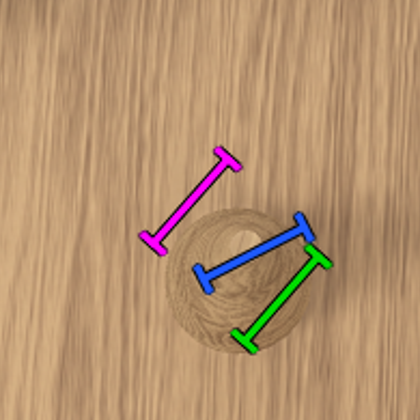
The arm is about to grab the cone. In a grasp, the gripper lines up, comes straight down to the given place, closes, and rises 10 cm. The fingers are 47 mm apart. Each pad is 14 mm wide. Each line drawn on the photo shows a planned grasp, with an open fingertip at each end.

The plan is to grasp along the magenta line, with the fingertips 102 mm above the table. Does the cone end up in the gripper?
No.
